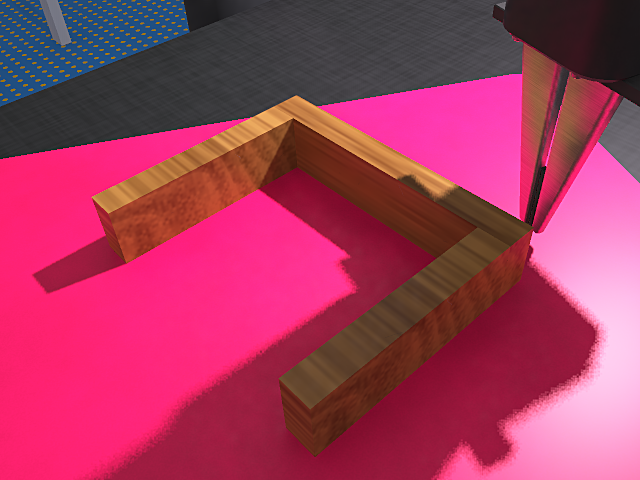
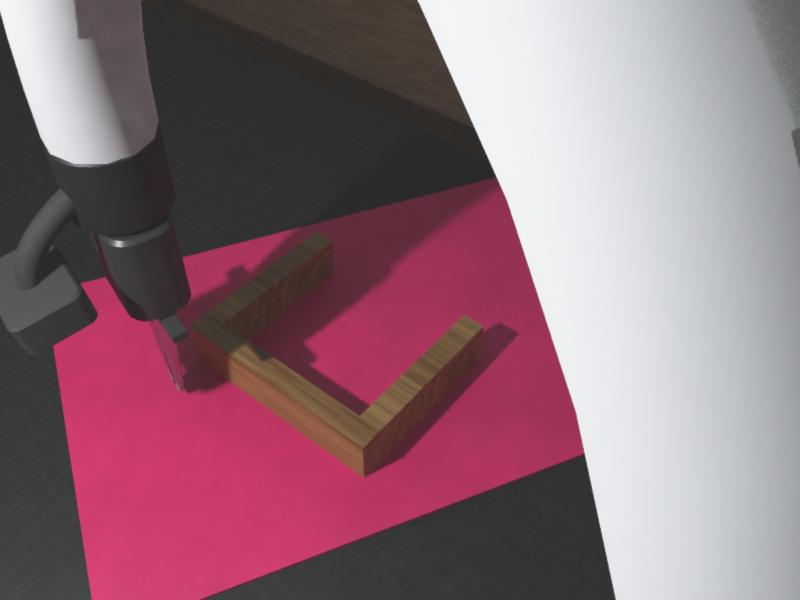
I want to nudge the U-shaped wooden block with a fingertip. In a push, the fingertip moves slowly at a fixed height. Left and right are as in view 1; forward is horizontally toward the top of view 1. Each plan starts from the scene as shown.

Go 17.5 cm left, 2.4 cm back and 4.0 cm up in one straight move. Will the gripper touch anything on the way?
Yes.

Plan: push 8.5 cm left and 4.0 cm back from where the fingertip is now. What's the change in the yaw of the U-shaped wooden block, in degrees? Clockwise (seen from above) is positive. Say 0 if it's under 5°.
28

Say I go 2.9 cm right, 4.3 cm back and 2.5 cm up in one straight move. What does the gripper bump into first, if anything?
Nothing

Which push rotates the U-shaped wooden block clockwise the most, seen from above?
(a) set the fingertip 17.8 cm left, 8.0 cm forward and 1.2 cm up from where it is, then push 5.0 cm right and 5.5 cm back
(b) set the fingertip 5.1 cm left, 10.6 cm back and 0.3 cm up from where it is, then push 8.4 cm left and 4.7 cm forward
(b)

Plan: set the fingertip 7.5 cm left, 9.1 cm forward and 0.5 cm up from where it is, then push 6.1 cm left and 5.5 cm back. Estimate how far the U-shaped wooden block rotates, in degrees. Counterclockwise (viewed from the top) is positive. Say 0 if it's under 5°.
23

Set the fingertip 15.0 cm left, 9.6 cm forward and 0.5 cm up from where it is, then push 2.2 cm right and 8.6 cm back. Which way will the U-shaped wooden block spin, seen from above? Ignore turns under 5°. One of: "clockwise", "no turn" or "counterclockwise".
counterclockwise

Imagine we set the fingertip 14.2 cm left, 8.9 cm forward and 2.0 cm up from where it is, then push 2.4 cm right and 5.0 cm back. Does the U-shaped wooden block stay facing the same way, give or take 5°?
Yes.

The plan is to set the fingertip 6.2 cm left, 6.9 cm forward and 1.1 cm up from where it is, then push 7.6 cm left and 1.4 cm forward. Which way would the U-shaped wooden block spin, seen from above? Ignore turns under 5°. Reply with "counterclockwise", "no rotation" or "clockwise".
counterclockwise

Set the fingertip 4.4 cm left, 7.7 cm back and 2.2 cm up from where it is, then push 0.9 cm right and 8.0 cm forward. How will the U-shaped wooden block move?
It slides, and turns counterclockwise by about 25° (seen from above).

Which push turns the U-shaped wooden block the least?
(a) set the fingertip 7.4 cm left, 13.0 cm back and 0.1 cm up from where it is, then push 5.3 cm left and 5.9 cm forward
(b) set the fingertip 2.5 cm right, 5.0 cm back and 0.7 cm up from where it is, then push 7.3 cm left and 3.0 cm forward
(b)

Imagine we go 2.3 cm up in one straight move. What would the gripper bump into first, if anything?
Nothing

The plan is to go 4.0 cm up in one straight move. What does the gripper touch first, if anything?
Nothing

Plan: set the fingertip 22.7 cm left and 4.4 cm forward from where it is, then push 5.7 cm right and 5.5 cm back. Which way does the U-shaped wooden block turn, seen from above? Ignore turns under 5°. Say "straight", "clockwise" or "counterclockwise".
counterclockwise

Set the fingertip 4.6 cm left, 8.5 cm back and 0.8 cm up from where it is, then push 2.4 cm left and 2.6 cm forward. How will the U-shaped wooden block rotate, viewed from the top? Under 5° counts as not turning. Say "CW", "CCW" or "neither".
neither
